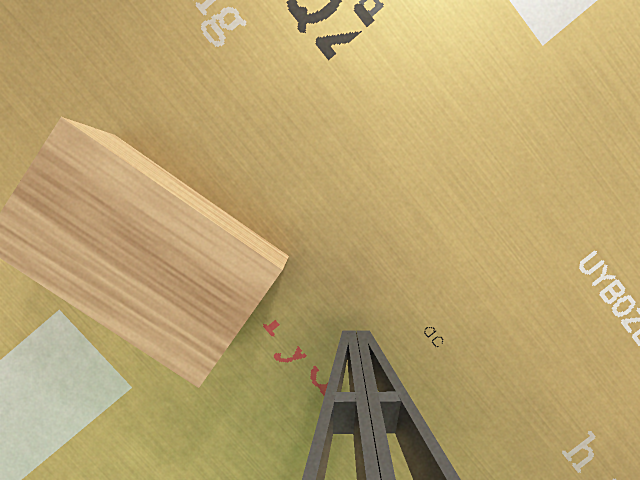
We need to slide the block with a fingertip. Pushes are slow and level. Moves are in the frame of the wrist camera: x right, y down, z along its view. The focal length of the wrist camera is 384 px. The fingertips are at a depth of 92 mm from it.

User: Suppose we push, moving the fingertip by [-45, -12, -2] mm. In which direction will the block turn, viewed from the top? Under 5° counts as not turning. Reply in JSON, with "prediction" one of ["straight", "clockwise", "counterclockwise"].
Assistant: {"prediction": "clockwise"}

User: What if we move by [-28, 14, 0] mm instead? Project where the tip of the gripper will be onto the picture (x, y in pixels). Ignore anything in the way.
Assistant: [237, 397]

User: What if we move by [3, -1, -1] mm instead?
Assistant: [366, 333]

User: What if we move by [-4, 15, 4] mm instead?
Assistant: [337, 393]
